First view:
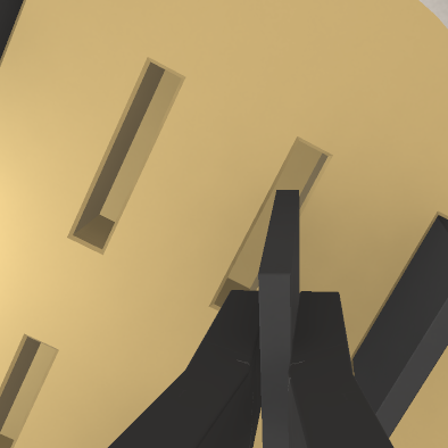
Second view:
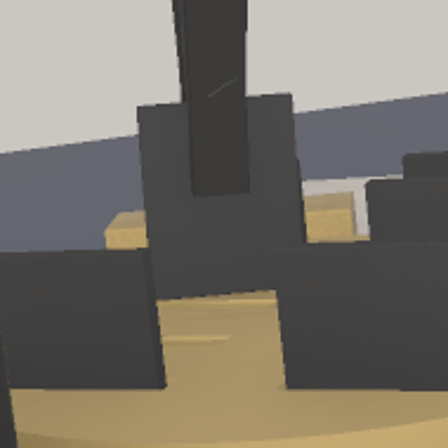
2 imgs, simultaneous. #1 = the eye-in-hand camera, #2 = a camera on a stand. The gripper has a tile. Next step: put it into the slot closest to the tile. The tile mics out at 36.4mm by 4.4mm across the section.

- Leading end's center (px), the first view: (288, 276)
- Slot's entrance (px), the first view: (269, 233)
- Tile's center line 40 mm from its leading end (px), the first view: (278, 372)
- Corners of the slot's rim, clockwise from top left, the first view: (298, 141), (328, 156), (241, 318), (213, 305)
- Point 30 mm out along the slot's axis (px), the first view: (255, 282)
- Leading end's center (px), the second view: (228, 292)
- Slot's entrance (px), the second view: (193, 304)
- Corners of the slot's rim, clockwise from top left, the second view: (114, 309), (125, 302), (274, 299), (265, 307)
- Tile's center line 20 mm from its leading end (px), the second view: (222, 210)
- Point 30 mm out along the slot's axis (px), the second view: (178, 180)
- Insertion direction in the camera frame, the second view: [0.12, 0.97, 0.20]
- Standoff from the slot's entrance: 0.9 mm
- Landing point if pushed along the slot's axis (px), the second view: (228, 296)
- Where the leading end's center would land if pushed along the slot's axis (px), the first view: (289, 275)

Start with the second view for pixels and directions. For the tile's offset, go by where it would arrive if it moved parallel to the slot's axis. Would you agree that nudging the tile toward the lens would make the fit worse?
No

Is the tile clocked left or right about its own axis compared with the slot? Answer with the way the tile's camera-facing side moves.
Right

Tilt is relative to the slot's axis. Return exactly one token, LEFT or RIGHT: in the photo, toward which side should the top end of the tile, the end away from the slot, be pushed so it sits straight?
LEFT

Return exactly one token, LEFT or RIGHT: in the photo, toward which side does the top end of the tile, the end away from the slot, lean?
RIGHT
